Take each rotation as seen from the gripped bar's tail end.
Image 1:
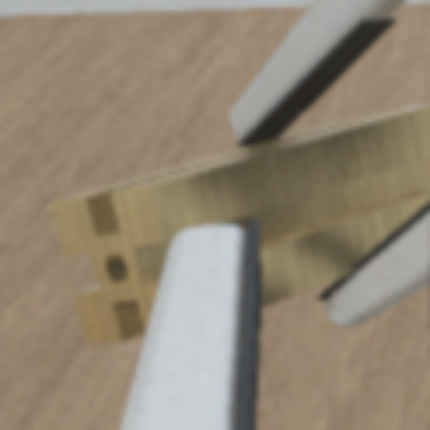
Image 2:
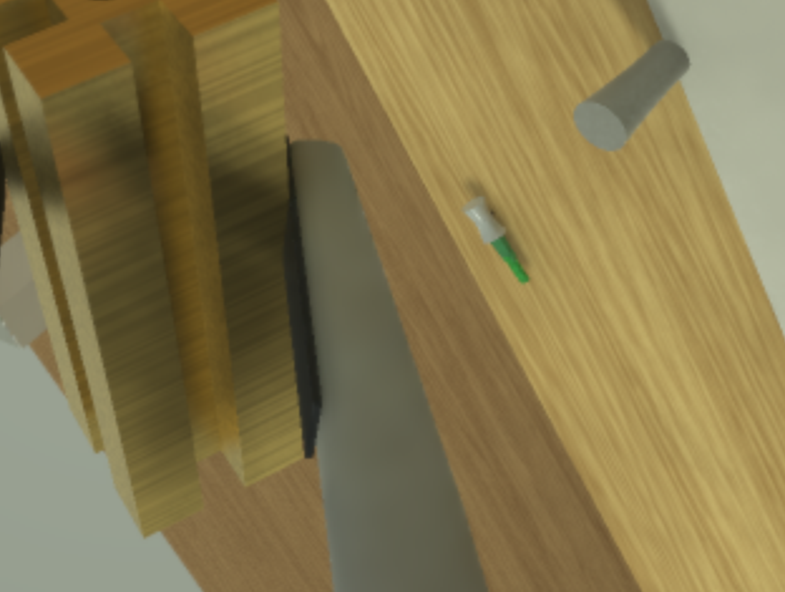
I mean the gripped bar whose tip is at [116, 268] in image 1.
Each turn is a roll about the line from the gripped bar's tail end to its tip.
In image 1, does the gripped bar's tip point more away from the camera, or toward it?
toward
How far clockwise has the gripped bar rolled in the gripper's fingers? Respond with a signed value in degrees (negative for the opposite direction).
-26
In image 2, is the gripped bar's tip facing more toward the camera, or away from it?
away
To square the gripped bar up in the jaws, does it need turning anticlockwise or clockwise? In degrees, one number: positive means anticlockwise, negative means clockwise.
-26
